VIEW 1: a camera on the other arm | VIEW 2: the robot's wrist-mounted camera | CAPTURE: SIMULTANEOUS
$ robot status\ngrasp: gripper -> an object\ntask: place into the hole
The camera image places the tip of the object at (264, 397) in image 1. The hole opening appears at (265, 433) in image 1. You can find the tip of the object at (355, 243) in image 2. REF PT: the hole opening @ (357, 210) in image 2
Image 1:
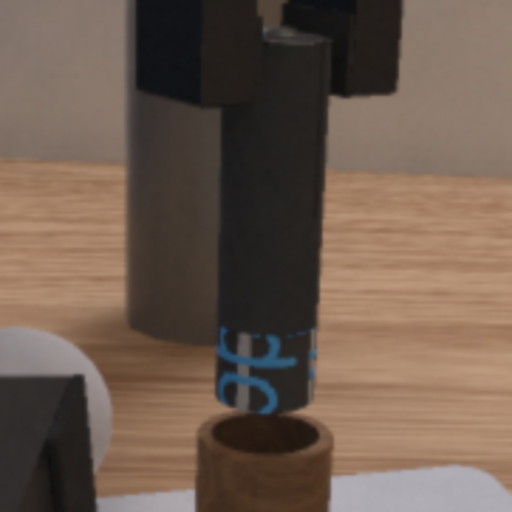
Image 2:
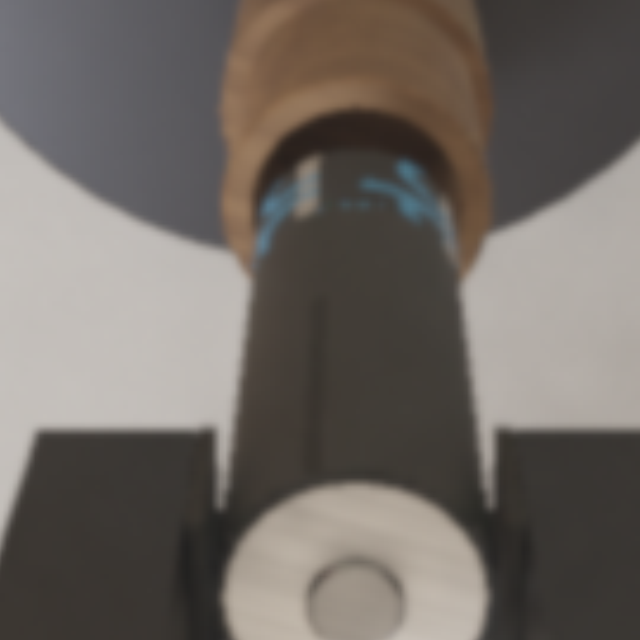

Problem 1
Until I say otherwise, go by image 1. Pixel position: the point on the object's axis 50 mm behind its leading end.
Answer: (274, 125)

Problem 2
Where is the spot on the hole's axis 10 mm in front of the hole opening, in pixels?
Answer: (267, 382)

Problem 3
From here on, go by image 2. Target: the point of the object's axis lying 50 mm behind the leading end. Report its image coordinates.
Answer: (355, 491)

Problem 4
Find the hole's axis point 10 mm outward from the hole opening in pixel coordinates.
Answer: (357, 247)

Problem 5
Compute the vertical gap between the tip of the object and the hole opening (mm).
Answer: 6.9 mm

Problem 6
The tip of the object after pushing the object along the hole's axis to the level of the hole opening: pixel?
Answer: (355, 218)

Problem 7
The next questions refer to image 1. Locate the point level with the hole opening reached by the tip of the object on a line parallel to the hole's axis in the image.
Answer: (263, 431)

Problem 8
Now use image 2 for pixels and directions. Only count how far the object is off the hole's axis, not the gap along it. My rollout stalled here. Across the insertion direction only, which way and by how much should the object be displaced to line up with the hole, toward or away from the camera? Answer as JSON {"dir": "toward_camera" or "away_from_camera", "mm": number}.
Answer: {"dir": "toward_camera", "mm": 0.8}
